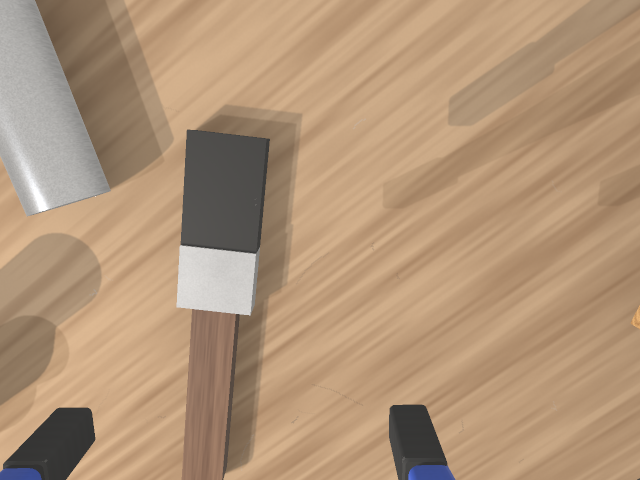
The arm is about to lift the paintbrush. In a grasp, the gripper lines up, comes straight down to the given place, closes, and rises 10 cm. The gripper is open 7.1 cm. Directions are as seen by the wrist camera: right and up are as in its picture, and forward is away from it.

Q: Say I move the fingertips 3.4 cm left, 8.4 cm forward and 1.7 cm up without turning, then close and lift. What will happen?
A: It's held firmly, and lifts cleanly.
